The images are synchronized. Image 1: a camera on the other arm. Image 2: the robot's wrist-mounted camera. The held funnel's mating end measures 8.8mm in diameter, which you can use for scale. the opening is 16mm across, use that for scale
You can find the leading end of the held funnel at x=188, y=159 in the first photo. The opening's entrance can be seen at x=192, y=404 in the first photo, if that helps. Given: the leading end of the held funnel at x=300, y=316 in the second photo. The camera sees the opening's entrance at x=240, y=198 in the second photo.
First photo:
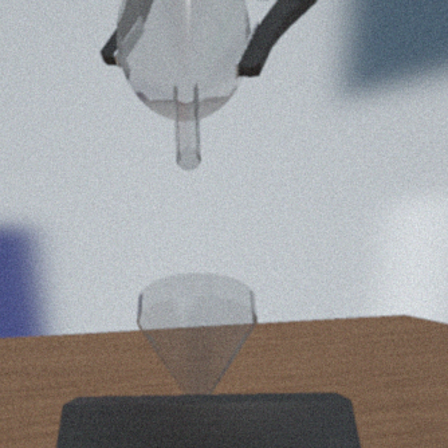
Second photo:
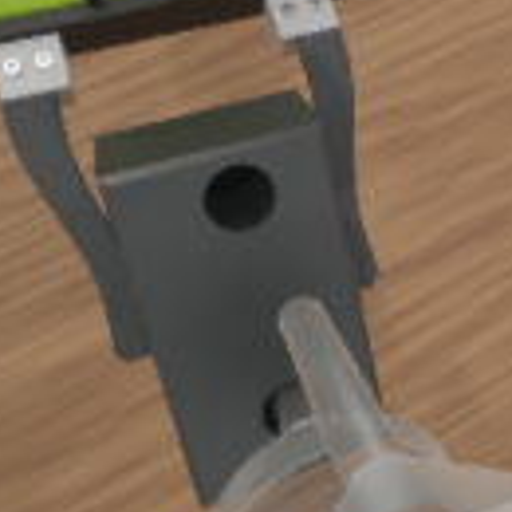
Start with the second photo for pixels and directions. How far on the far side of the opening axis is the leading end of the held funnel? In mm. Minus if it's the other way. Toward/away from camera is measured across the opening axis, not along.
-5

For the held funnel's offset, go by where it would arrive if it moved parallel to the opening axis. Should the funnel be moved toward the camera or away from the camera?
away from the camera

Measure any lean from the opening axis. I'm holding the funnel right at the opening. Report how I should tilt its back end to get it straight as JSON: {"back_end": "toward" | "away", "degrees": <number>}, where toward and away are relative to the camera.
{"back_end": "toward", "degrees": 6}

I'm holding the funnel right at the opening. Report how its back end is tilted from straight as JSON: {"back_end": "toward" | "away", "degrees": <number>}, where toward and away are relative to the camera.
{"back_end": "away", "degrees": 6}
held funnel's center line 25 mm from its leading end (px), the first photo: x=186, y=111
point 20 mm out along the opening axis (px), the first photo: x=191, y=316
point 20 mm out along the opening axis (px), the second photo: x=255, y=232
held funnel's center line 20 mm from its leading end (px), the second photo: x=338, y=393
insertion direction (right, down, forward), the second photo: [-0.38, -0.31, 0.87]
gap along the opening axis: 66 mm
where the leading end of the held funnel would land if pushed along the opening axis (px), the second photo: x=236, y=177
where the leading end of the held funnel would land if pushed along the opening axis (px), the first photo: x=189, y=399
